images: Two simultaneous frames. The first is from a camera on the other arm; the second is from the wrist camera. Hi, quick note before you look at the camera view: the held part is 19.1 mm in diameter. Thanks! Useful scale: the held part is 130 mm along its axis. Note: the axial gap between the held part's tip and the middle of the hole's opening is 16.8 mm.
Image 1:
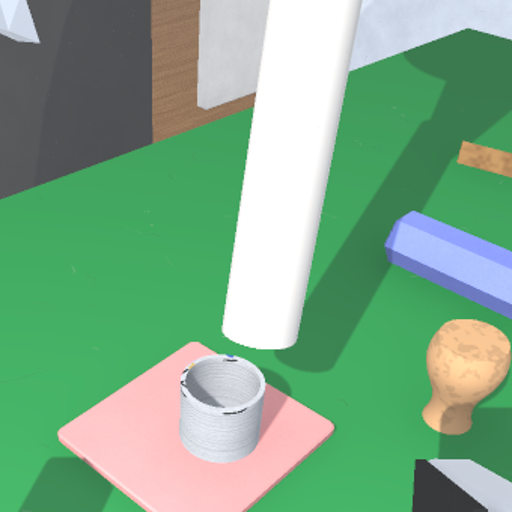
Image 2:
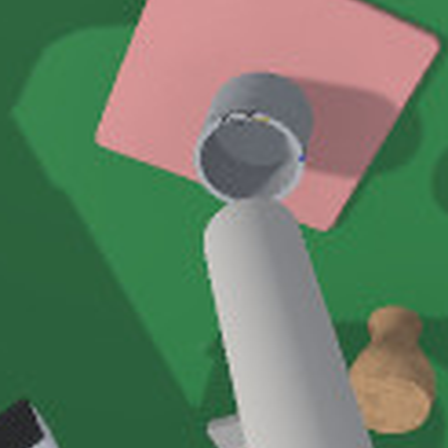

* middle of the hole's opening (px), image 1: [222, 381]
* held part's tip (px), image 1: [259, 333]
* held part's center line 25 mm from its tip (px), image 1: [275, 238]
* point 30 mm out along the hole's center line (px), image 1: [229, 290]
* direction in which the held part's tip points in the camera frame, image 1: [-0.09, 0.90, 0.43]
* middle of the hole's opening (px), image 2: [248, 161]
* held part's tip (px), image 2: [251, 237]
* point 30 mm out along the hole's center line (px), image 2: [226, 241]
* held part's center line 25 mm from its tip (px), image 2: [272, 313]
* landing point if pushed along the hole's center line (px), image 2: [262, 193]
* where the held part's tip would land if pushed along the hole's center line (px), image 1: [253, 382]
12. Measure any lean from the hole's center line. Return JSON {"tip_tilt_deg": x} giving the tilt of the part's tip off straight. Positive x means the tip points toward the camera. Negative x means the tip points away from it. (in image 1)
{"tip_tilt_deg": 16}
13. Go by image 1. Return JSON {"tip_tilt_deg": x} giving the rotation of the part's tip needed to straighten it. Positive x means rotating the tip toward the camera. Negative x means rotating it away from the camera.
{"tip_tilt_deg": -16}
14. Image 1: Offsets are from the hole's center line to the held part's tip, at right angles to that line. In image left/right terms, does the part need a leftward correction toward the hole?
Yes
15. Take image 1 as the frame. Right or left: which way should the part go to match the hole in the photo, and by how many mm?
Left, 8.3 mm
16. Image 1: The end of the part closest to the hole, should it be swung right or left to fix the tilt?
It should be swung right.
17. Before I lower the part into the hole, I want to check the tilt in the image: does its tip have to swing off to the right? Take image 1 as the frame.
Yes
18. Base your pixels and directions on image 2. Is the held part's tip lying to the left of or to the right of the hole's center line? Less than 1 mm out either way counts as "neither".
right
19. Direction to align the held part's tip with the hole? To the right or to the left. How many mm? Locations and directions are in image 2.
4.5 mm left
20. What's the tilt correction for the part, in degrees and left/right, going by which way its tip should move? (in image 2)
16° right
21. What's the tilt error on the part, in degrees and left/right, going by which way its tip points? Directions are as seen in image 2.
16° left
